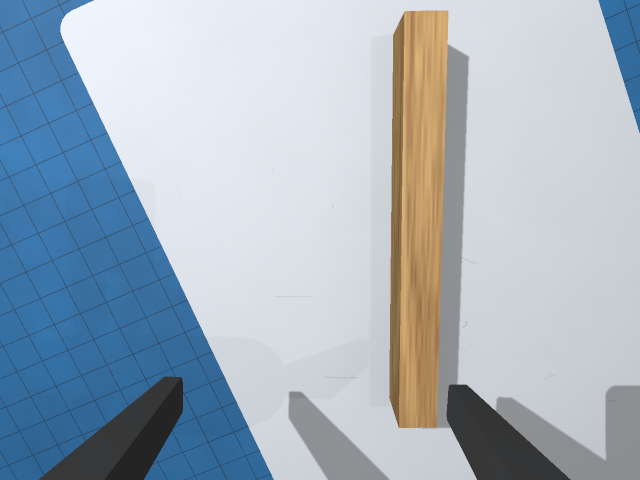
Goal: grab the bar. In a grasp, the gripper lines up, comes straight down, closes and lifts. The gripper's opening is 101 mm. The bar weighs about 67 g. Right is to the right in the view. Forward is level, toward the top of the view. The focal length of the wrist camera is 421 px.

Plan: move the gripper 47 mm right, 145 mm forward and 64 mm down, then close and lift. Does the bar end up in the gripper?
Yes.

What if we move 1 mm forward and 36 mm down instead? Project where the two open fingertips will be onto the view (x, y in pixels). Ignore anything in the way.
(208, 352) and (424, 358)

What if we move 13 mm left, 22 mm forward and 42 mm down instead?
(182, 304) and (394, 310)

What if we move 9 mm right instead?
(207, 393) and (472, 401)

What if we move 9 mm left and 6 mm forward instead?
(159, 378) and (425, 385)

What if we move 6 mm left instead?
(167, 393) and (432, 400)

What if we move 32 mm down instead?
(206, 358) and (426, 364)

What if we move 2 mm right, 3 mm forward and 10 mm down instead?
(194, 374) and (444, 381)
